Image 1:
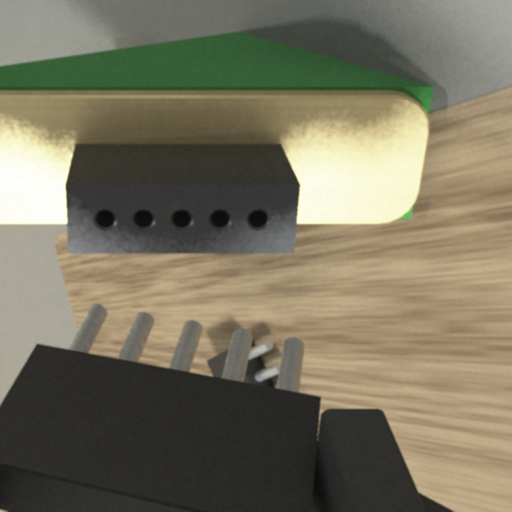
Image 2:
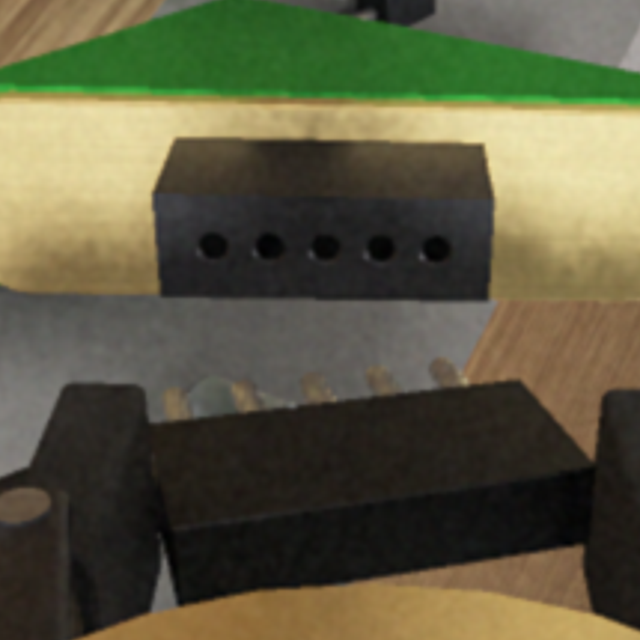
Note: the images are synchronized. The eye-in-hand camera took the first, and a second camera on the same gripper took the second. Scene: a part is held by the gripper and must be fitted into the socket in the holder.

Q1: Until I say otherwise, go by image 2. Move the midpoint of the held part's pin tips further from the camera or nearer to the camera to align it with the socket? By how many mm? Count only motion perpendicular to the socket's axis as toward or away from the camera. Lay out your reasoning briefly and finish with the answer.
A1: Image 2: leading end at (312, 383), socket at (325, 249)
Image 1: leading end at (193, 327), socket at (182, 220)
Let g be the gap along the axis, d the offset away from image 2's camera, and s the offset to the right in image 2
s ≈ 0.0 mm
In image 2 it looks 15.8 mm out along the axis: 0.42 g + 0.91 d = 15.8
In image 1 it looks 17.4 mm out along the axis: 0.45 g - 0.87 d - 0.18 s = 17.4
Solving: g = 38.2 mm, d = -0.3 mm
So: 0.3 mm further
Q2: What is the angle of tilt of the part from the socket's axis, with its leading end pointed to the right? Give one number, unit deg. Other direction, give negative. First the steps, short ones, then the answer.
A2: Leading end at (312, 383)
30 mm back along its center line: (379, 509)
If it were straight, that would be at (297, 539)
The difference has a component of 78.9 px to the right
At about 10.25 px/mm, that's 78.9 / 10.25 = 7.7 mm
Its tail end leans asin(7.7 / 30) = 15° that way, so its leading end points to the left
So: -15
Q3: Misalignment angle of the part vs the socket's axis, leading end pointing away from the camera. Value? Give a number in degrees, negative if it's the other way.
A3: +7
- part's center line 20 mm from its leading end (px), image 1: (162, 421)
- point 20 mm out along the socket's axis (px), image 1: (187, 269)
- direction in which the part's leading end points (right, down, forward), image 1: [0.27, -0.48, 0.84]
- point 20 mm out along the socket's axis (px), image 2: (319, 313)
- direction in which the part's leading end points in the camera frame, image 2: [-0.30, -0.42, 0.86]
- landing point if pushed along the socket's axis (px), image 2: (324, 249)
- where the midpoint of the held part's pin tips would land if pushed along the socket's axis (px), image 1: (182, 220)
